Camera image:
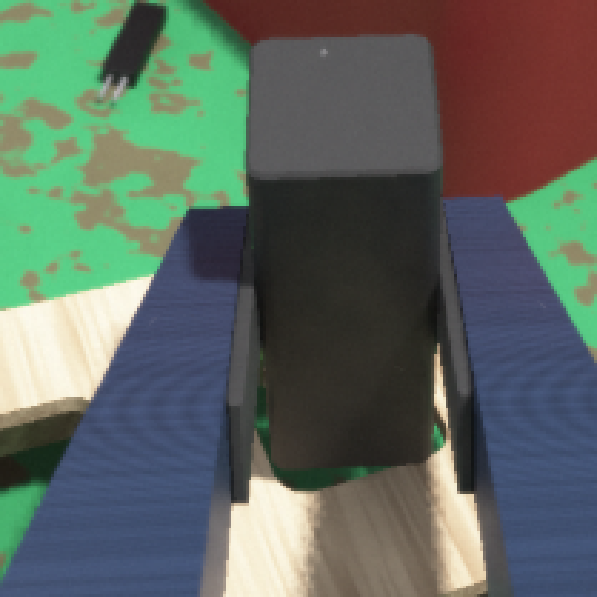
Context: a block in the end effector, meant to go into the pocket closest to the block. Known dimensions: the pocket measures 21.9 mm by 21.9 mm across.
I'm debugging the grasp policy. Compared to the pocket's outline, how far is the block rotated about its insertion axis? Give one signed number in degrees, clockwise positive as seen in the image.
20°
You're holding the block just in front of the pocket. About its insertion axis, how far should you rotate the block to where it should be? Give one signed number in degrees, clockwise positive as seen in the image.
-20°
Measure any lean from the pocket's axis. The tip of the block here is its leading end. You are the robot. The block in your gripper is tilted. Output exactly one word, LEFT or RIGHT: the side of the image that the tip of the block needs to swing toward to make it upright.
LEFT
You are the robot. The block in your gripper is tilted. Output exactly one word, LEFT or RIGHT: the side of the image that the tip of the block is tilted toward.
RIGHT
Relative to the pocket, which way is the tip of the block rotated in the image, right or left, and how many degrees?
Right, 5 degrees
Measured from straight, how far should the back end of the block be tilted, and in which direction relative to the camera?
7°, away from the camera
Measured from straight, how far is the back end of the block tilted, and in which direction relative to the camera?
7°, toward the camera
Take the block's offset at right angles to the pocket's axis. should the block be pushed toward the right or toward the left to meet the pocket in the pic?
toward the left
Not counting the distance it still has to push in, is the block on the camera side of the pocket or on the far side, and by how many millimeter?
On the camera side, 2.8 mm.
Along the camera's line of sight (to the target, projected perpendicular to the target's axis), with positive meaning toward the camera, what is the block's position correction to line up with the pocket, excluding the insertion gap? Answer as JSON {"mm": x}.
{"mm": -2.8}
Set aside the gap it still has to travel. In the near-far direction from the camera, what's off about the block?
It's too near the camera.
